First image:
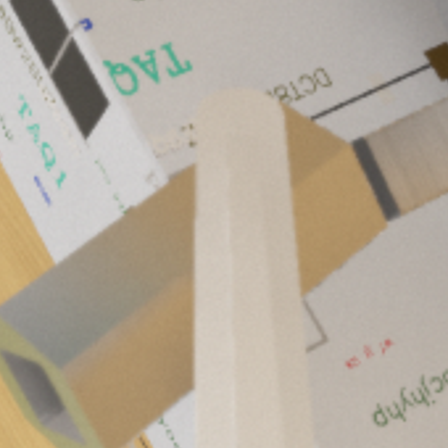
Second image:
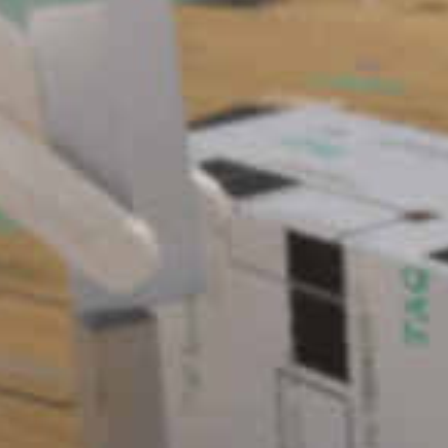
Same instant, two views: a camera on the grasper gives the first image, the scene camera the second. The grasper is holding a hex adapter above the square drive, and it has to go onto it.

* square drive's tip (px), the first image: (361, 184)
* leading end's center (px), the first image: (319, 178)
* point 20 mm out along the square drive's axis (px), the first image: (212, 258)
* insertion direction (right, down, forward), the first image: [0.82, -0.35, 0.46]
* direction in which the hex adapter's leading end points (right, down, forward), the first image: [0.73, -0.51, 0.45]
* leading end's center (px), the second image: (139, 297)
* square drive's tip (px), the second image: (112, 315)
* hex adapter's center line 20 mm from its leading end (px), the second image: (117, 148)
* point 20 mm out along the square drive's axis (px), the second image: (100, 171)
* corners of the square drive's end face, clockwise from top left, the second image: (66, 313), (130, 299), (159, 318), (93, 332)
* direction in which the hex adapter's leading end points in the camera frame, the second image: [0.13, 0.98, 0.12]
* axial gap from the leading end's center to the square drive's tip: 2.7 mm
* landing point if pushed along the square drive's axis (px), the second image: (140, 316)
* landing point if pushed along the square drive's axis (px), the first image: (338, 169)

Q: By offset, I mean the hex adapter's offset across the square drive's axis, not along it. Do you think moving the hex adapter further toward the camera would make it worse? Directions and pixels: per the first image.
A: No

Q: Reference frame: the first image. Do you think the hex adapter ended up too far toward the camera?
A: No

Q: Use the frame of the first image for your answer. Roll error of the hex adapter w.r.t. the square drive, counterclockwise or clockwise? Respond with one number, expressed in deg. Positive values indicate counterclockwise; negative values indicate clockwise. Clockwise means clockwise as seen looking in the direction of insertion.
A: -18

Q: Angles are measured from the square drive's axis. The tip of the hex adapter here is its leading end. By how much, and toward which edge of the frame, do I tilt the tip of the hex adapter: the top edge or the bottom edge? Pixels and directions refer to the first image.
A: 11° toward the bottom edge
